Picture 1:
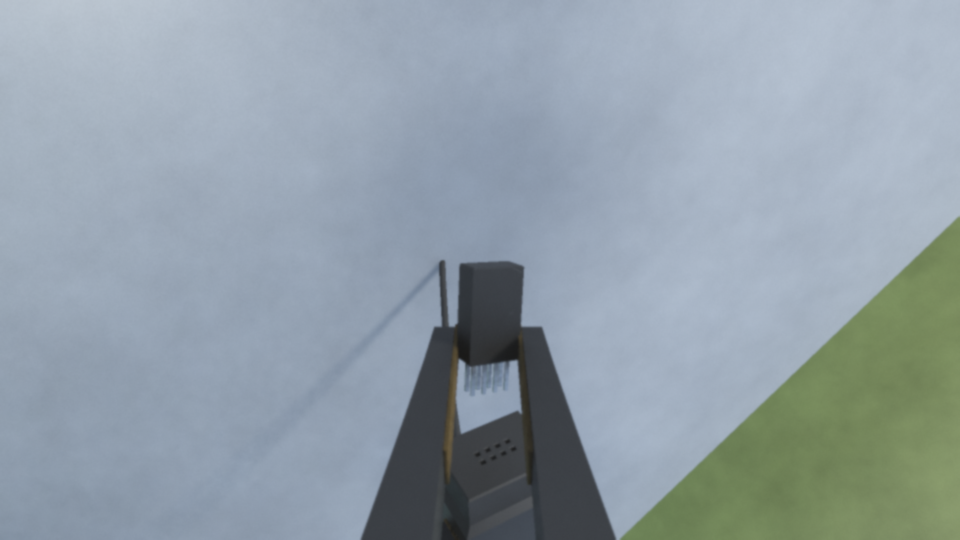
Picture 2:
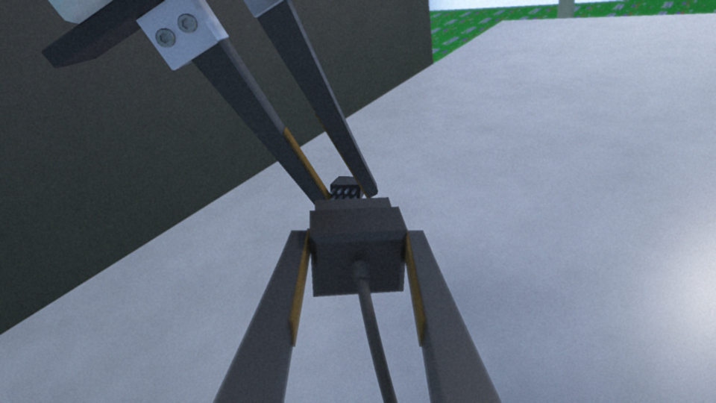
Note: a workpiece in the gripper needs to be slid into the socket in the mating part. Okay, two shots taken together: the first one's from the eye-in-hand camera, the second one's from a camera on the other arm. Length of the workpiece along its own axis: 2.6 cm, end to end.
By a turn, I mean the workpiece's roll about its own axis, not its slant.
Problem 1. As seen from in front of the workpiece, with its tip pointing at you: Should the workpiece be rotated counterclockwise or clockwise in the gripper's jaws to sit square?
Counterclockwise
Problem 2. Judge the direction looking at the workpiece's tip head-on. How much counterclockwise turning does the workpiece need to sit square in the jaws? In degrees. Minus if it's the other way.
28
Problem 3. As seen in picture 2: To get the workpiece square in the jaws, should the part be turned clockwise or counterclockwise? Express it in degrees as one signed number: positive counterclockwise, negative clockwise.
28
